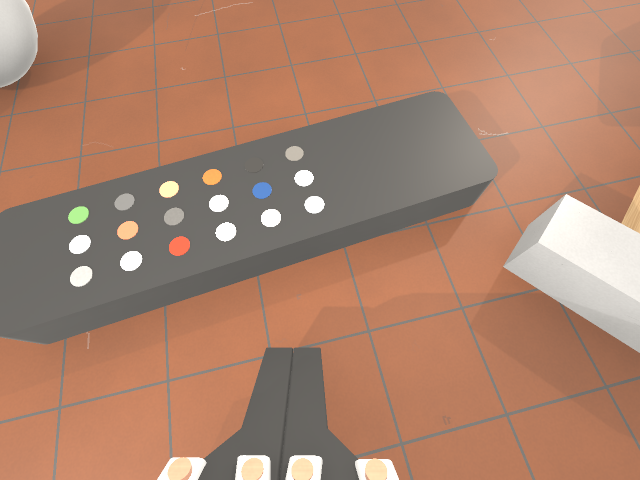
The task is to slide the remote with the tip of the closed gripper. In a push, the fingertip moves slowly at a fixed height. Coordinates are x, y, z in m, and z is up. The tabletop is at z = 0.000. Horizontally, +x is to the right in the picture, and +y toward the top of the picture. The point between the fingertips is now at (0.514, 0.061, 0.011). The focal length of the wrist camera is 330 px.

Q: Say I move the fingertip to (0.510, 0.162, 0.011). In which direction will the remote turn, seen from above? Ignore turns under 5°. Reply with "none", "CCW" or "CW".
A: CCW

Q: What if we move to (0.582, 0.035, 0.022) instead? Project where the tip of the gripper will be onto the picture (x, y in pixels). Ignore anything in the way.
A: (560, 469)
